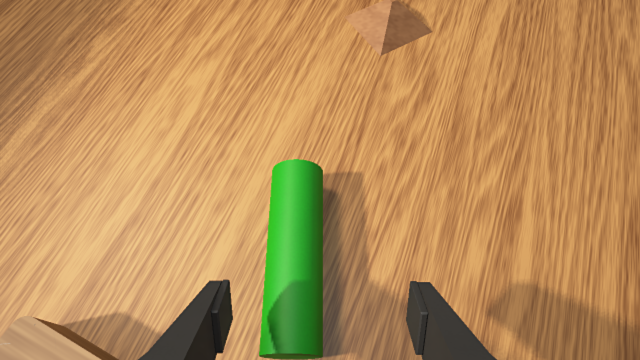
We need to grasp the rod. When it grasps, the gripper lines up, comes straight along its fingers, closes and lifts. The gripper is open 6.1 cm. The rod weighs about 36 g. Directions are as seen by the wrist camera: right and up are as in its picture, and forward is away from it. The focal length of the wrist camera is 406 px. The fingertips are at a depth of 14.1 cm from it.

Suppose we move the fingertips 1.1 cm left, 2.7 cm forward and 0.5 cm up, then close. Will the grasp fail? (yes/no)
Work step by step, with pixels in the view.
Open fingertips: (220, 267) and (367, 269)
Their height above the table: 1.9 cm
Way in: clear.
The fingers overlap it by 1.9 cm from their tips.
Width at the pads: 2.4 cm
Once gripped, the pads press on it about 5° from head-on.
Weight: about 36 g
Center of mass: (294, 254)
The pads can hold that.
Answer: no

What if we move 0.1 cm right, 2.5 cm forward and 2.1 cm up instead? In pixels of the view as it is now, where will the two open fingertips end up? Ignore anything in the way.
(246, 230) and (395, 231)

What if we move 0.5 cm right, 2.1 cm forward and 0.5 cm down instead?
(255, 296) and (408, 297)

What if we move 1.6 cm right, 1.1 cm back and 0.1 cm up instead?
(273, 305) and (463, 307)

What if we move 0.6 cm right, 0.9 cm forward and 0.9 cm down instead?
(253, 315) and (419, 316)

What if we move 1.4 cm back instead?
(221, 312) and (417, 314)
